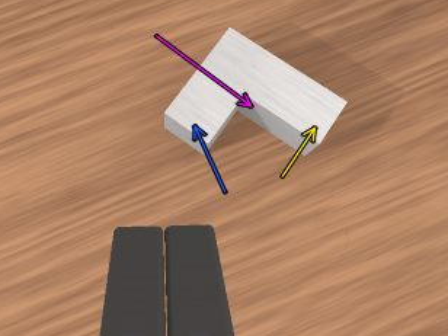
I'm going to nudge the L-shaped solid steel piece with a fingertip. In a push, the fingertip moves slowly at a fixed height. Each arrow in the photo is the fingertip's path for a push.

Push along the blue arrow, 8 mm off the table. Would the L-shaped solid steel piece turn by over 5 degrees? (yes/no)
yes
